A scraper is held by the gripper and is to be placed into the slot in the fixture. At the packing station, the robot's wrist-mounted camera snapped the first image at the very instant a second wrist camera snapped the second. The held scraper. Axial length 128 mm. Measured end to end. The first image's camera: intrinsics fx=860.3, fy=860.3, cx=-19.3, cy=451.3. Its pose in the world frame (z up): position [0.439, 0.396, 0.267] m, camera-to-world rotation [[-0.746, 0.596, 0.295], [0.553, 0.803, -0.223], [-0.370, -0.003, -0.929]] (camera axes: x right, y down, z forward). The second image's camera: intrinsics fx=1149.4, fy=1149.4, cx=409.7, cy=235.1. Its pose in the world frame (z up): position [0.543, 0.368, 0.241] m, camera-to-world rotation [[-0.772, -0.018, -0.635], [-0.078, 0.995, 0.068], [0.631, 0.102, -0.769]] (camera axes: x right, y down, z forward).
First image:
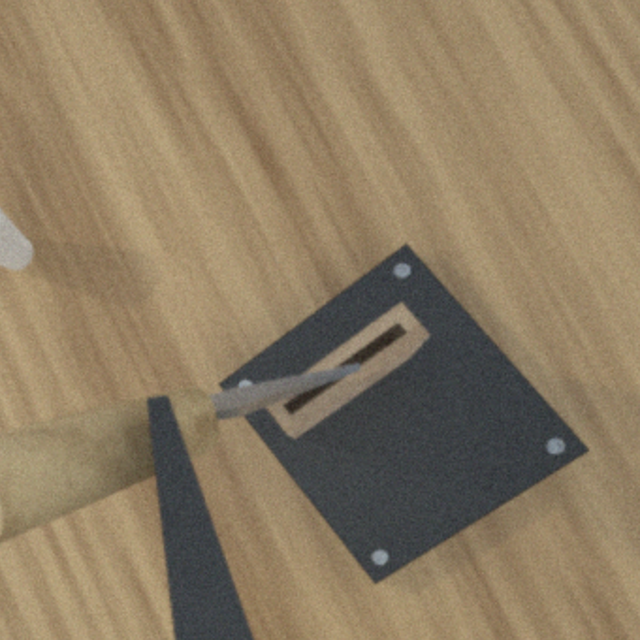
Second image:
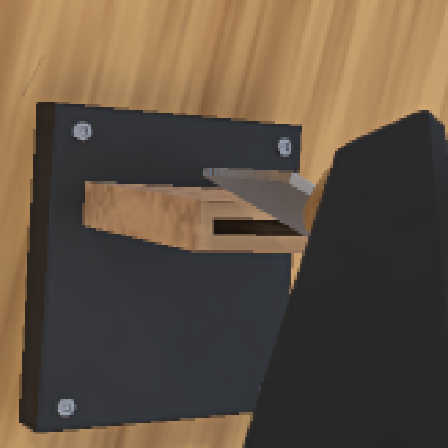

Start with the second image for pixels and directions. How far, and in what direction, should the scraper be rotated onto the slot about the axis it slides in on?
27 degrees counterclockwise

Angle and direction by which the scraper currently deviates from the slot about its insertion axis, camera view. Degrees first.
27° clockwise

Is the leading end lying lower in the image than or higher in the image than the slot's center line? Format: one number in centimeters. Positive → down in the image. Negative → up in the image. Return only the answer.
-0.28

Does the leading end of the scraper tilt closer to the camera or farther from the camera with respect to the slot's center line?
Farther

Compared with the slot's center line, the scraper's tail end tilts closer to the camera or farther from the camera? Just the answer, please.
Closer

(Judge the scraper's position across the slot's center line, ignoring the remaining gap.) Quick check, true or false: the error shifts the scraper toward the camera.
True

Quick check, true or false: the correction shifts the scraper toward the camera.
False
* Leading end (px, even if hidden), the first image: [304, 375]
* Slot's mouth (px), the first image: [343, 369]
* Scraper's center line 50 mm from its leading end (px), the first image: [210, 408]
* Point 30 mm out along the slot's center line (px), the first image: [346, 355]
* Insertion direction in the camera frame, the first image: [0.37, 0.00, 0.93]
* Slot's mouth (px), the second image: [282, 228]
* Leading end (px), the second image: [264, 209]
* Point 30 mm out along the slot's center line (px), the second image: [380, 245]
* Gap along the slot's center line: 0.47 cm
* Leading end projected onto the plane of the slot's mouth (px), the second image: [250, 207]
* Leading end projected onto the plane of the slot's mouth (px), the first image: [304, 377]

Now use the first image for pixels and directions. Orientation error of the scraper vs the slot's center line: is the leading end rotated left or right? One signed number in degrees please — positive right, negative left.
17

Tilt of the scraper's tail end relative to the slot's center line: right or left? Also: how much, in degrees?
Left, 17°
